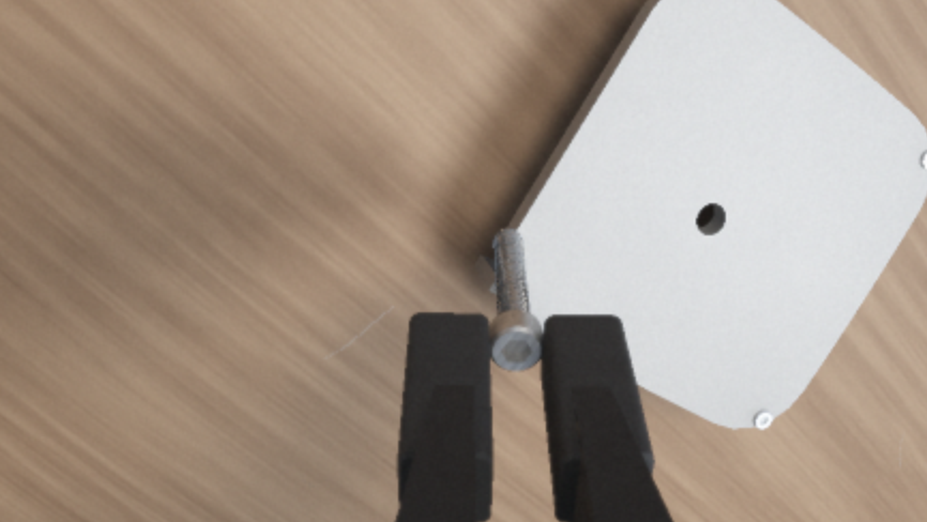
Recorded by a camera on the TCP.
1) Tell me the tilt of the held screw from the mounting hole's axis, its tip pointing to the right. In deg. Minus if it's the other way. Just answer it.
11
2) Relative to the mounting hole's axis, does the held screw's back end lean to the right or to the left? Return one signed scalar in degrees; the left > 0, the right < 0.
11
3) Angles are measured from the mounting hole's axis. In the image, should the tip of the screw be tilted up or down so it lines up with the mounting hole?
down
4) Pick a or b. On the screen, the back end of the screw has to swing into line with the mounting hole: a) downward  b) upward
b
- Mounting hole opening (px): [711, 219]
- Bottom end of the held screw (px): [508, 240]
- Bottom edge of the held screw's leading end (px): [508, 252]
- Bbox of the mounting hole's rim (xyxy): [695, 203, 726, 235]
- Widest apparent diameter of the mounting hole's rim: 34 px
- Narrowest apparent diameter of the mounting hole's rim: 29 px
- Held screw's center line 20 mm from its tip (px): [513, 305]
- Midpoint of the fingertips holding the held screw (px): [515, 346]
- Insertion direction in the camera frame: [-0.21, -0.33, 0.92]
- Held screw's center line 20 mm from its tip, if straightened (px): [540, 281]
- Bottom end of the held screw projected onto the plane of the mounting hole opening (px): [497, 226]
